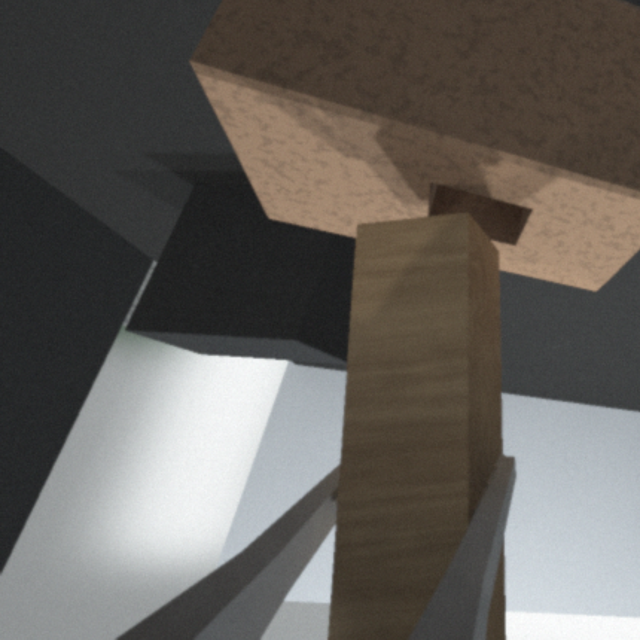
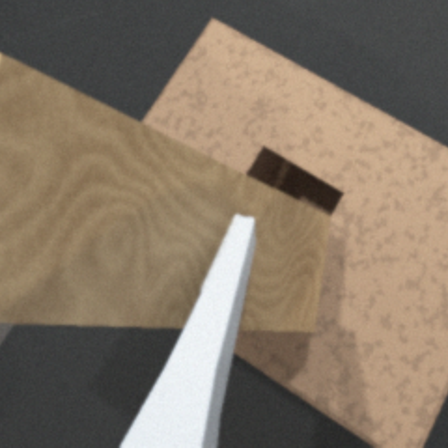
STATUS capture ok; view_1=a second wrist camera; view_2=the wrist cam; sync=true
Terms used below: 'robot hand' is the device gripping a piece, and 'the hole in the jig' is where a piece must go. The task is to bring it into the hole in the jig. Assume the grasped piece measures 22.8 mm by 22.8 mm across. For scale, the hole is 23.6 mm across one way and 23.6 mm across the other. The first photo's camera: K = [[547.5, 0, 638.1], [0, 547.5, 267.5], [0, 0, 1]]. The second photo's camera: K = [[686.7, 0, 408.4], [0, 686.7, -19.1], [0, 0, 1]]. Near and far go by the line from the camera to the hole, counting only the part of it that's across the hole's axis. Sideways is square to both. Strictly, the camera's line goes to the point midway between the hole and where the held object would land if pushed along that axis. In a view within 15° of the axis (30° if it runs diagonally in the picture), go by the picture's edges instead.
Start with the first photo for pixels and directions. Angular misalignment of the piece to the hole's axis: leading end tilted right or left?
left
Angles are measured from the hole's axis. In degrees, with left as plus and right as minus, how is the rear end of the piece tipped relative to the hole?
-12°
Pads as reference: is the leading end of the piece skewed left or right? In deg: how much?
left, 11°
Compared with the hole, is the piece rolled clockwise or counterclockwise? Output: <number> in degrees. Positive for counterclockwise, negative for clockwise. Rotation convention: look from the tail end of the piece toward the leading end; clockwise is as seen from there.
24
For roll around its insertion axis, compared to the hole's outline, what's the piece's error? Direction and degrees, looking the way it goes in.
Counterclockwise 24°
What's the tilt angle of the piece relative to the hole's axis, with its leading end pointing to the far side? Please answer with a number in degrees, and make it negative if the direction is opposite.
0
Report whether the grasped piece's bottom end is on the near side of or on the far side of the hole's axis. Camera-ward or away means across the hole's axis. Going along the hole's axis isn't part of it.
near side
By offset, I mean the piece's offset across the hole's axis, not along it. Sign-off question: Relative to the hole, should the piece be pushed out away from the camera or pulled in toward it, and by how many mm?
Out away from the camera, 8.9 mm
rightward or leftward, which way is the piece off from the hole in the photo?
leftward
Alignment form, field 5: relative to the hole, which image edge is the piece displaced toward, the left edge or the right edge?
Left edge
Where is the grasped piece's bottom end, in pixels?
(434, 238)
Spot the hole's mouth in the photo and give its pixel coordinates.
(477, 217)
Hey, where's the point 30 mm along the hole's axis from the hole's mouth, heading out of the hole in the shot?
(450, 331)
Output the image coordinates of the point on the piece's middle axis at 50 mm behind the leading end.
(429, 476)
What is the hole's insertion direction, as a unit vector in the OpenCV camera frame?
[0.09, -0.91, 0.40]
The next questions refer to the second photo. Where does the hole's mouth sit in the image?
(277, 213)
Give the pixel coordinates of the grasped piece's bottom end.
(273, 267)
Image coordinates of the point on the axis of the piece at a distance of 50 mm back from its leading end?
(149, 238)
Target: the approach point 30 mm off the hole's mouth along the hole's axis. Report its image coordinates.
(244, 206)
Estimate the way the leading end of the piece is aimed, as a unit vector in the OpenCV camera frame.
[0.21, 0.45, 0.87]
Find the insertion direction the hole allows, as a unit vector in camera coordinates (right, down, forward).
[0.04, 0.36, 0.93]
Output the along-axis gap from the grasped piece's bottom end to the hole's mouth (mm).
12.2 mm
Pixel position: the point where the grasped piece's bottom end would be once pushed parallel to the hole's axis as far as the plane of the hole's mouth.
(285, 266)
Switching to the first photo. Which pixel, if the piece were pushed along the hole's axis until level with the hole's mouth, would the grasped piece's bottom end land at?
(446, 192)
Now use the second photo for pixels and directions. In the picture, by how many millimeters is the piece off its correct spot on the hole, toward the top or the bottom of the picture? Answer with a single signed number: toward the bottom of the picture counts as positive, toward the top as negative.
+11.8 mm
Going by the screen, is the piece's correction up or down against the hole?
The correction is up on the screen.
